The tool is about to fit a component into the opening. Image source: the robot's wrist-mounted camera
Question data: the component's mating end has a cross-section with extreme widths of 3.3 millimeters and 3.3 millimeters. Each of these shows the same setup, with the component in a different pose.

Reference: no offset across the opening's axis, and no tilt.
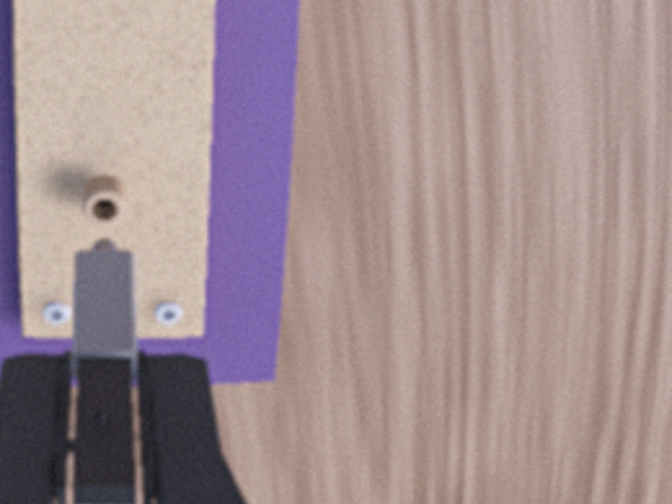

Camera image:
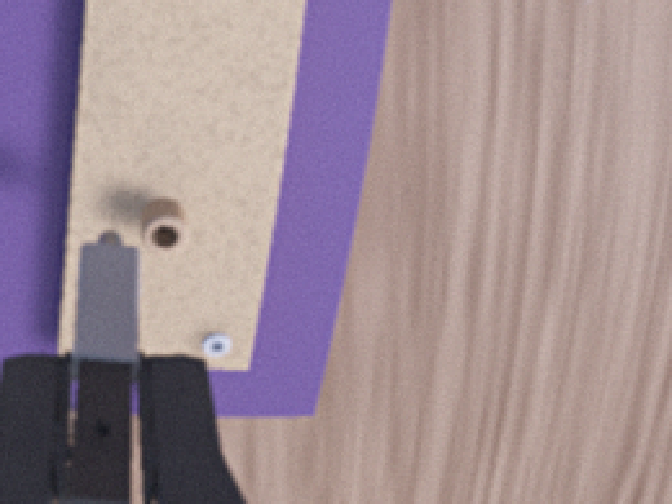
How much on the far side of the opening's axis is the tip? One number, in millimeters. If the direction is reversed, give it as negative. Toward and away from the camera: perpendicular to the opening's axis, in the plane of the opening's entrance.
-0.3
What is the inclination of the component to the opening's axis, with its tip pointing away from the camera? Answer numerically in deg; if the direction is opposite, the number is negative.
-2

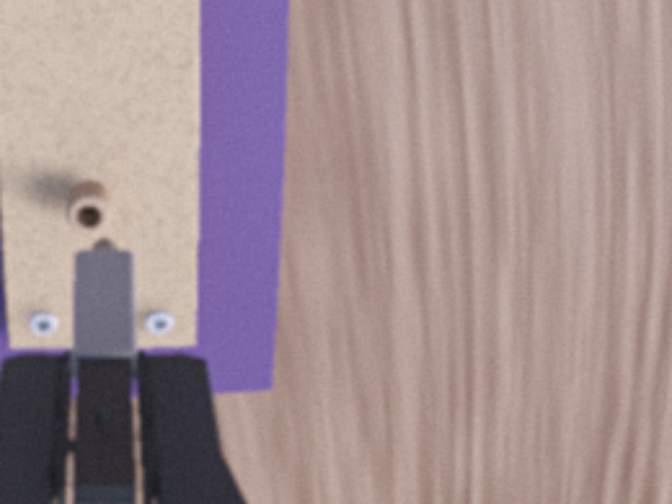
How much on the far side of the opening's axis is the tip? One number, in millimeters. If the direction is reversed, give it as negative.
+1.6
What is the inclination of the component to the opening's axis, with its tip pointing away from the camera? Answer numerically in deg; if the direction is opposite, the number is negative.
0

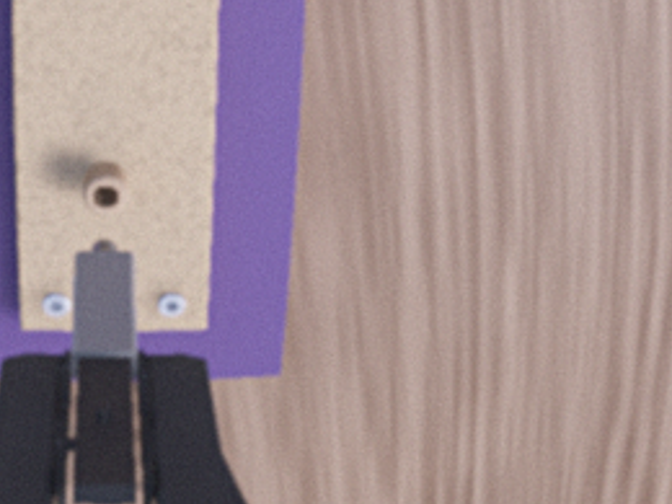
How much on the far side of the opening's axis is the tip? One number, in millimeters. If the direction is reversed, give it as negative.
+4.0
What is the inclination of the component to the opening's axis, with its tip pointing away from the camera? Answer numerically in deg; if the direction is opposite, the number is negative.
0

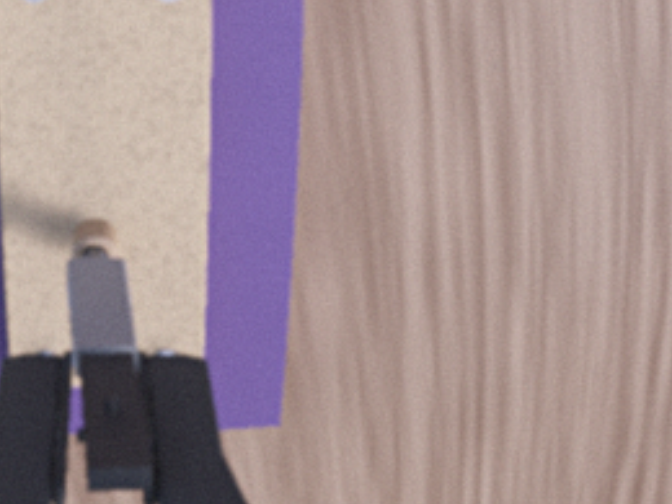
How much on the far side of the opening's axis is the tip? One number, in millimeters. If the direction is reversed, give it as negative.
+0.1
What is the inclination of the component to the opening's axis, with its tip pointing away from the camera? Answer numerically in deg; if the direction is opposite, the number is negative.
+4

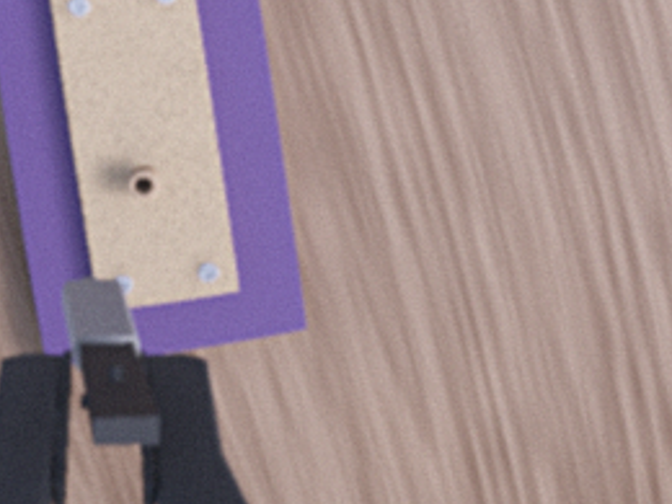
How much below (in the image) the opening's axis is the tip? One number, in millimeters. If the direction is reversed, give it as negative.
+1.2
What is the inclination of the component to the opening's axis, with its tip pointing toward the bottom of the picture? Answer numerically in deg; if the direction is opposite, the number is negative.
+3

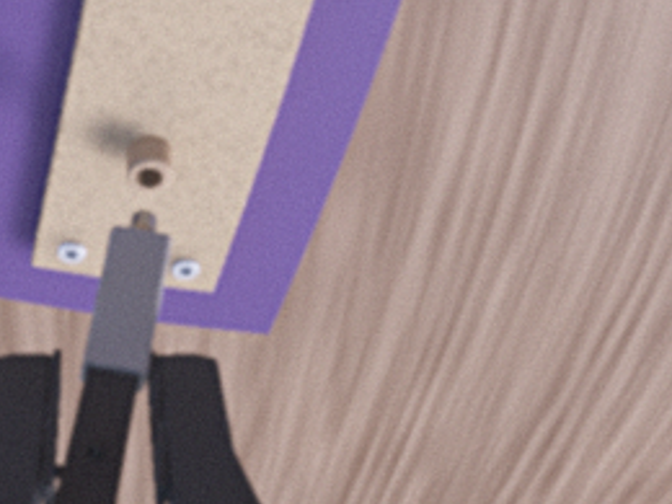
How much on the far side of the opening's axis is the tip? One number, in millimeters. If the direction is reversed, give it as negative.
+1.5
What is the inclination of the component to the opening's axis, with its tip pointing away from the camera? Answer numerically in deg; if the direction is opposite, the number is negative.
+1

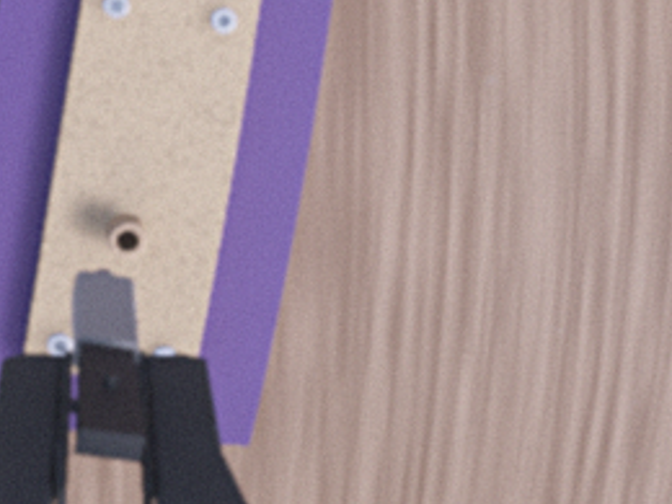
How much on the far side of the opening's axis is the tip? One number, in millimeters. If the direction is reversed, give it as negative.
-1.5
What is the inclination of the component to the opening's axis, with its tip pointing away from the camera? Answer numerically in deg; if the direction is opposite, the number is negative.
0
